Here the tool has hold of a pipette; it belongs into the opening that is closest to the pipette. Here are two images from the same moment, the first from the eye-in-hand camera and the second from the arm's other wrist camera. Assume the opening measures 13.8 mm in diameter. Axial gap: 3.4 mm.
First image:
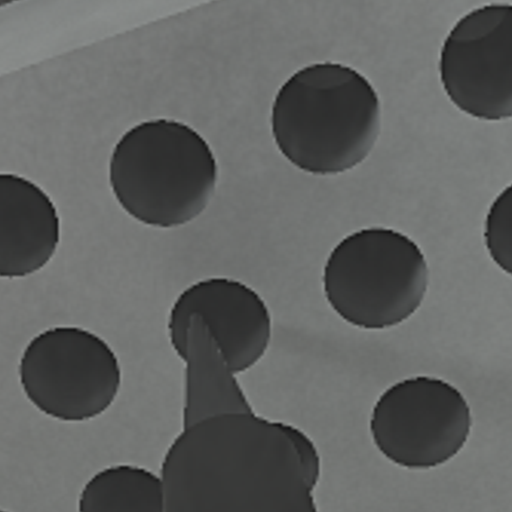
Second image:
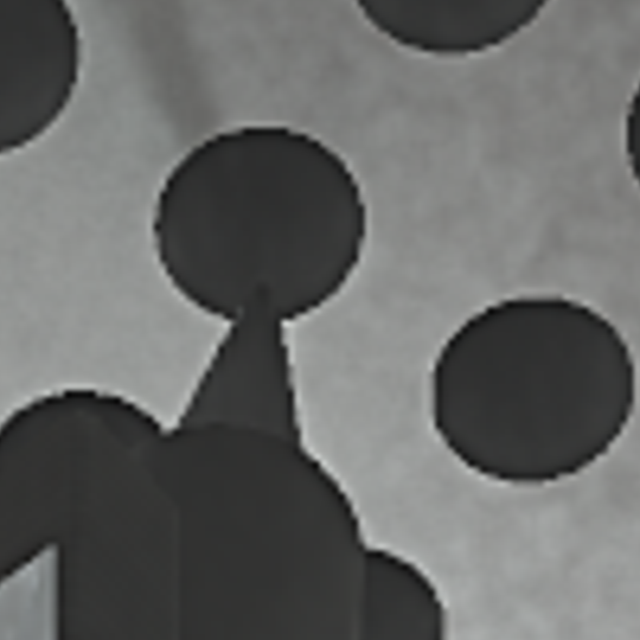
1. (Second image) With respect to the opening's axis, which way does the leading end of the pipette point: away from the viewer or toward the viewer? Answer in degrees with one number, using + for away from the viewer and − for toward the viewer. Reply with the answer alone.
7
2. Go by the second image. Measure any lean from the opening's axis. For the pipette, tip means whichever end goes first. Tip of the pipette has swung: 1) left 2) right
2
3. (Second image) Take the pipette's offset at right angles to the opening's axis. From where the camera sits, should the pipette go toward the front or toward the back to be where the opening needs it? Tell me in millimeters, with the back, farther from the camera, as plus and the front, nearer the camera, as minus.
-3.7 mm
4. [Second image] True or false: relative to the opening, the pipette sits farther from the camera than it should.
True
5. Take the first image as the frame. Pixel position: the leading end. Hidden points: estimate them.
(195, 320)
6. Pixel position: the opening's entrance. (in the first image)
(219, 327)
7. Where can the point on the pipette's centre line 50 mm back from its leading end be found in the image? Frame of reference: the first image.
(234, 490)
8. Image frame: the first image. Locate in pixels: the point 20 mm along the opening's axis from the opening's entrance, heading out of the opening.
(211, 386)
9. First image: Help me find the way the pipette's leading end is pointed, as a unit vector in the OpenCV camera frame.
[-0.11, -0.52, 0.85]
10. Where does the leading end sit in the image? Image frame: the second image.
(262, 300)
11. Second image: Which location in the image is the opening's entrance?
(259, 227)
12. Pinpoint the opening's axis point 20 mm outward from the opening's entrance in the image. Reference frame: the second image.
(271, 353)
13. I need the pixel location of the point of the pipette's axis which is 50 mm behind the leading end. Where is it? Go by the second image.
(214, 583)
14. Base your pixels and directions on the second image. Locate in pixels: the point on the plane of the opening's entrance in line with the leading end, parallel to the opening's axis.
(260, 280)
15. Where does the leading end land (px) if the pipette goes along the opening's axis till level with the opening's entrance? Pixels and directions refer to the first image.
(197, 311)
